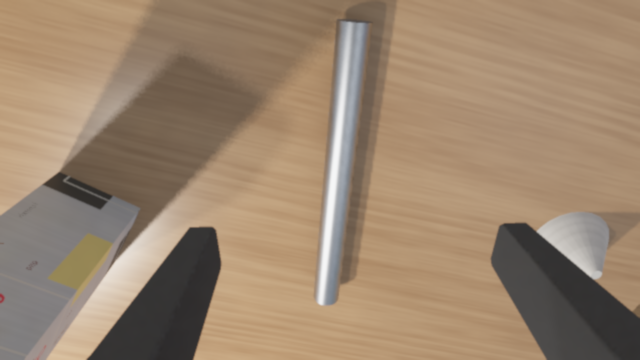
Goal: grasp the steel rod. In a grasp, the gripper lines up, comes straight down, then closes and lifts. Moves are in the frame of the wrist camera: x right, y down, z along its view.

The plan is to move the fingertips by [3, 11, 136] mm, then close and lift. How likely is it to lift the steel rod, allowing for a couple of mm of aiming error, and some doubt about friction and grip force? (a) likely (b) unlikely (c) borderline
c

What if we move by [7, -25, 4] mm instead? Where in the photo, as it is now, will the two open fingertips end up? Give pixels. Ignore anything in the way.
[249, 147] and [513, 145]
